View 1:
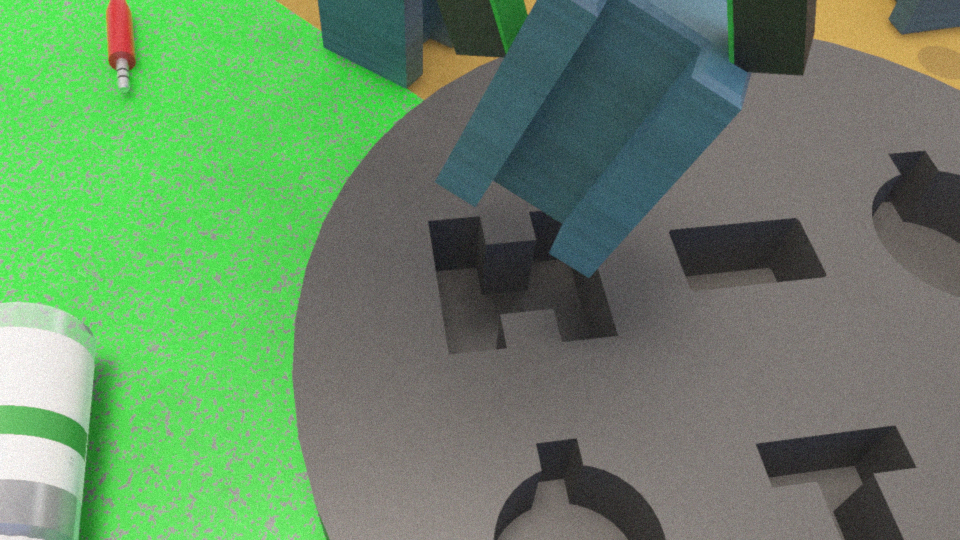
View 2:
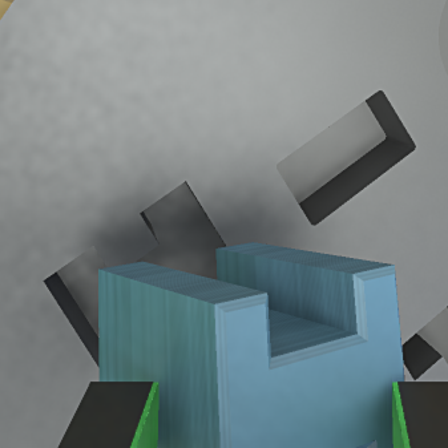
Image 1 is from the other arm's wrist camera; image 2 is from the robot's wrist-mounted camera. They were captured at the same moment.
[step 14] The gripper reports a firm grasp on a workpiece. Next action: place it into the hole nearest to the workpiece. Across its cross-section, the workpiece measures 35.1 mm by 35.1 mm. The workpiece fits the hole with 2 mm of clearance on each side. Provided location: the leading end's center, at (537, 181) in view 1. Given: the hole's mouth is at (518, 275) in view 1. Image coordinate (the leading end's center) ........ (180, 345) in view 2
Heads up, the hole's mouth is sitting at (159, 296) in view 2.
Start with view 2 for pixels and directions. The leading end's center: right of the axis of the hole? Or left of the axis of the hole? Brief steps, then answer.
Leading end at (180, 345), hole at (159, 296)
Gap along the axis ≈ 33.2 mm
Pushed straight in, it lands at (163, 293)
Its miss has a component of 4.7 px right
Scale that way ≈ 4.34 px/mm
Offset = 4.7 / 4.34 = 1.1 mm
Answer: Right

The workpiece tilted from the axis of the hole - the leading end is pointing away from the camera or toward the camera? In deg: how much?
Away, 1°

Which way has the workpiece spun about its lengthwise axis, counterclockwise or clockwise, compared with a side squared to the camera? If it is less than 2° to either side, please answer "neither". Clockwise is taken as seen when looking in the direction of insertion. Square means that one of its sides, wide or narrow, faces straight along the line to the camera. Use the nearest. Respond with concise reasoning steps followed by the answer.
Across its leading end, its midline runs from (177, 260) to (183, 435)
Square to the camera, that would run from (212, 264) to (145, 434)
So it's rolled about 29° counterclockwise
Answer: Counterclockwise

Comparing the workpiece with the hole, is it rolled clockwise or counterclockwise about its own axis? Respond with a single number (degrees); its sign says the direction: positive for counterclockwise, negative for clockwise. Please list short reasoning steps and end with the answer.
Across its leading end, its midline runs from (177, 260) to (183, 435)
Matched to the hole, that would run from (139, 280) to (220, 409)
So it's rolled about 32° clockwise
Answer: -32
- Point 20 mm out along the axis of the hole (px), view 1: (526, 222)
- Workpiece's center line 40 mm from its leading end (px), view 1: (640, 36)
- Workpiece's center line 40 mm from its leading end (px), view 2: (289, 391)
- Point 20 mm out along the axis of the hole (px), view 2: (168, 326)
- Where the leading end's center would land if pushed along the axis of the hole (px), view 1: (523, 275)
